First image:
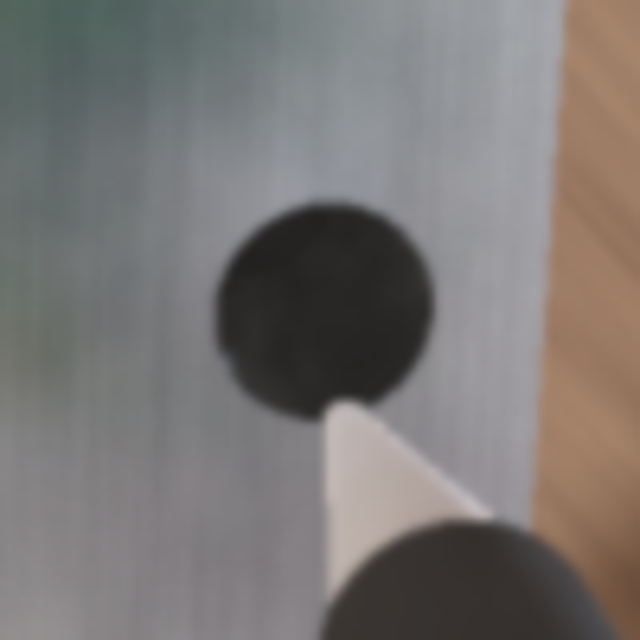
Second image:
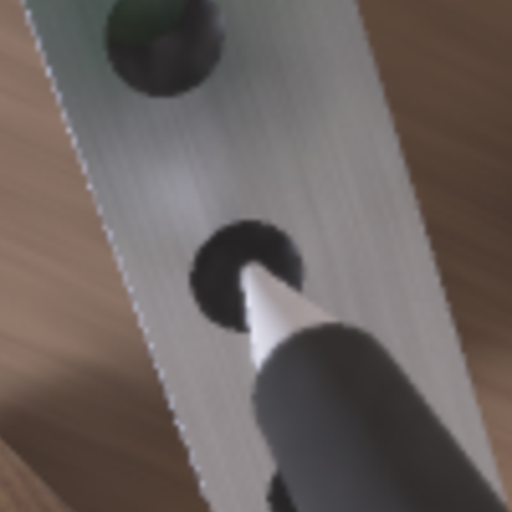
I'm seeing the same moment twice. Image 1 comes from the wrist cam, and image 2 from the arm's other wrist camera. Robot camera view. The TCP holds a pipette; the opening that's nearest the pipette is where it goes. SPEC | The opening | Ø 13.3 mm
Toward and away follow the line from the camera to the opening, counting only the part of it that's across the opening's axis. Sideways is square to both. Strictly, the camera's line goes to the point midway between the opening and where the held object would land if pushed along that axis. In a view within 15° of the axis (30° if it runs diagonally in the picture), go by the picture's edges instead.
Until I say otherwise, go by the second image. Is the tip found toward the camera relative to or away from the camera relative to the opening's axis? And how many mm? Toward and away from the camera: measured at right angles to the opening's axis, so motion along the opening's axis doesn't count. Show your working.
The second image: tip at (252, 274), opening at (247, 276)
The first image: tip at (345, 422), opening at (324, 312)
Let g be the gap along the axis, d the offset away from the second image's camera, and s the offset to the right in the second image
s ≈ 0.7 mm
In the second image it looks 0.0 mm out along the axis: 0.28 g + 0.96 d - 0.01 s = 0.0
In the first image it looks 5.9 mm out along the axis: 0.25 g - 0.87 d - 0.42 s = 5.9
Solving: g = 12.3 mm, d = -3.6 mm
Final answer: toward, 3.6 mm
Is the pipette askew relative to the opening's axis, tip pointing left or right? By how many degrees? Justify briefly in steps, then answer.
Tip at (252, 274)
50 mm back along its center line: (339, 417)
If it were straight, that would be at (328, 421)
The difference has a component of 11.8 px right
At about 11.94 px/mm, that's 11.8 / 11.94 = 1.0 mm
Its rear end leans asin(1.0 / 50) = 1° that way, so its tip points left
Final answer: left, 1°
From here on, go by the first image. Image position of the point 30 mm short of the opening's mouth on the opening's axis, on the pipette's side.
(401, 437)
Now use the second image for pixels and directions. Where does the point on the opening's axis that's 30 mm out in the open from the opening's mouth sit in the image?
(284, 351)
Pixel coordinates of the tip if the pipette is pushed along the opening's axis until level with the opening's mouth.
(239, 247)
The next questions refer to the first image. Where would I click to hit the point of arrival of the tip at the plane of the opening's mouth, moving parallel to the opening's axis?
(317, 372)
